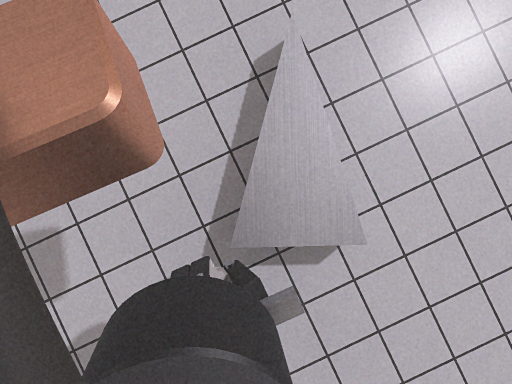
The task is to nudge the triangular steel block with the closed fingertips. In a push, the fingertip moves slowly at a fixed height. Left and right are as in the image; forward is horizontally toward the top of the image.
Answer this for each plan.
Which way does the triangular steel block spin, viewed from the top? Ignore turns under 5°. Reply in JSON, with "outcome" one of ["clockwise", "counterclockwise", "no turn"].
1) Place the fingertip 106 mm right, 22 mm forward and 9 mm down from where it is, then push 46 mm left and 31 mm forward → {"outcome": "clockwise"}
